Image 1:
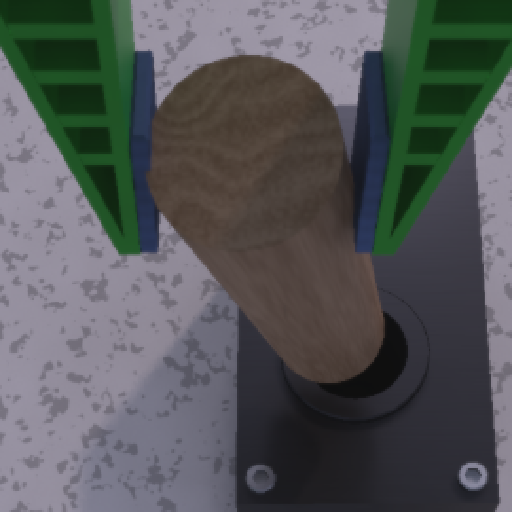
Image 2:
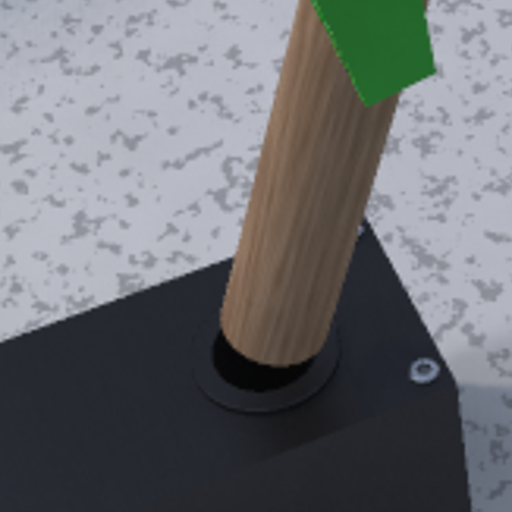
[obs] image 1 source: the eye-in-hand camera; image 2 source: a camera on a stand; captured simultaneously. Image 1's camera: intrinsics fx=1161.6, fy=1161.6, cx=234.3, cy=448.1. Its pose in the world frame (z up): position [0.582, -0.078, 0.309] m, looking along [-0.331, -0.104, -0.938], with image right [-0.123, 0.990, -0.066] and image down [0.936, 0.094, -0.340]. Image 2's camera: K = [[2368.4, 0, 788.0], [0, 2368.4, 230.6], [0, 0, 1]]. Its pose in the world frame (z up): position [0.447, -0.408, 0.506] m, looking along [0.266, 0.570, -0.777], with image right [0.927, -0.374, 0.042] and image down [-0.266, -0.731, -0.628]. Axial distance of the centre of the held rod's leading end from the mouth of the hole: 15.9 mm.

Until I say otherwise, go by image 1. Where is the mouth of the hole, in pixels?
(354, 350)
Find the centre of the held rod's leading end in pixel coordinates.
(328, 328)
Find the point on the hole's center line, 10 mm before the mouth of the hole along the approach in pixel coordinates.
(356, 330)
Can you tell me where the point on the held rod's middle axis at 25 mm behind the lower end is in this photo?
(317, 304)
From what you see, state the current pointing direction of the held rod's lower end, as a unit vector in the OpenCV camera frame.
[0.17, 0.08, 0.98]
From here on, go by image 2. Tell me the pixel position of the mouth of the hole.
(264, 349)
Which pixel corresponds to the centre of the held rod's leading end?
(274, 322)
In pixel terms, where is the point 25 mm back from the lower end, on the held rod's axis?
(294, 251)
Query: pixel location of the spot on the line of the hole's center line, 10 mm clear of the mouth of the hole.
(258, 322)
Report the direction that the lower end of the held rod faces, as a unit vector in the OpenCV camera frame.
[-0.32, 0.62, 0.71]
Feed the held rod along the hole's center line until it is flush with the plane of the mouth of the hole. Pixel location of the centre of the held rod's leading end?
(283, 364)
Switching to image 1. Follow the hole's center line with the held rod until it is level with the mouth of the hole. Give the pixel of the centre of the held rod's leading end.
(328, 359)
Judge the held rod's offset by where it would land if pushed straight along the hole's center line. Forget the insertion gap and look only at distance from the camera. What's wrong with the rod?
Too close to the camera.
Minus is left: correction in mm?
5.8 mm
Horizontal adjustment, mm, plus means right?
5.8 mm
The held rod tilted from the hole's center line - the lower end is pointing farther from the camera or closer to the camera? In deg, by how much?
16 deg farther
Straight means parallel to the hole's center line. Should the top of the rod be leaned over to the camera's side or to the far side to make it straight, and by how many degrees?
To the far side, 16 degrees.
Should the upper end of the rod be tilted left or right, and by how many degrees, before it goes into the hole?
Right, 5 degrees
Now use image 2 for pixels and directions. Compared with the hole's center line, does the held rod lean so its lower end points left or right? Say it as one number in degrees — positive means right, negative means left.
-16
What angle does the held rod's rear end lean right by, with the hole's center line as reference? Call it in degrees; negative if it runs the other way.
16
